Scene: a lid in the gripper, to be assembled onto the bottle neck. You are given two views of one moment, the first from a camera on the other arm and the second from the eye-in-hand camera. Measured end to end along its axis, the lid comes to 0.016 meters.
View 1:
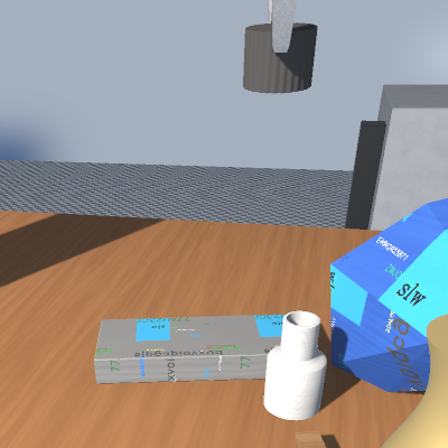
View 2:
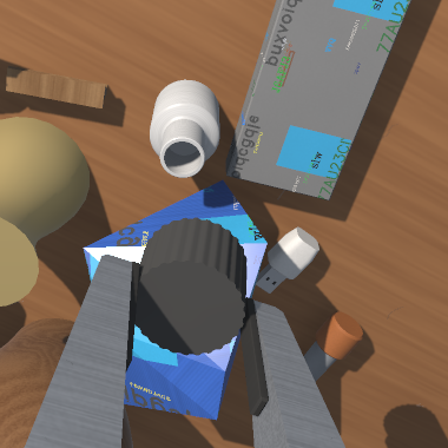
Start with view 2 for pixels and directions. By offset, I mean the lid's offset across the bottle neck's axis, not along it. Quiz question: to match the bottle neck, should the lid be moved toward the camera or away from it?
Away from it

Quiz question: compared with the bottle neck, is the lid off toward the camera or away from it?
Toward it

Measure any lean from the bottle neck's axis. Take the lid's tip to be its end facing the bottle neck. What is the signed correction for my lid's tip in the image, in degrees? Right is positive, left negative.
-4°

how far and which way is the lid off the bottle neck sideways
5.0 mm right
